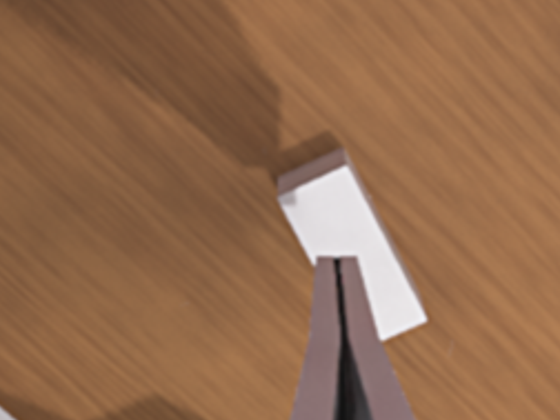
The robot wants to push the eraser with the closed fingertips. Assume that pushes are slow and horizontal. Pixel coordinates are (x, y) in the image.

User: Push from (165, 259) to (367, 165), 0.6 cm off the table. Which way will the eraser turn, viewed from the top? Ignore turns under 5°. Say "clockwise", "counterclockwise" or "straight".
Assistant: clockwise
